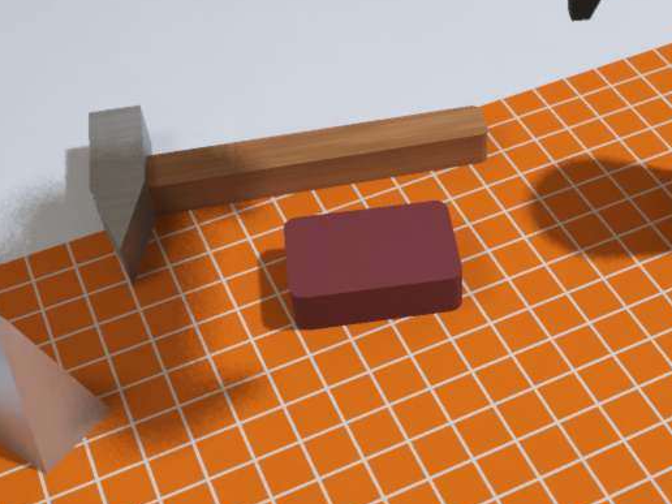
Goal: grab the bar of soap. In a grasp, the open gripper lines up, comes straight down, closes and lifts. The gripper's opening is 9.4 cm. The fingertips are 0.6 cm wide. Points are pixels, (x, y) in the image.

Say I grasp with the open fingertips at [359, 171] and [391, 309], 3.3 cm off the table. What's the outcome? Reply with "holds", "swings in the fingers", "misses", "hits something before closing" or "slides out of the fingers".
misses
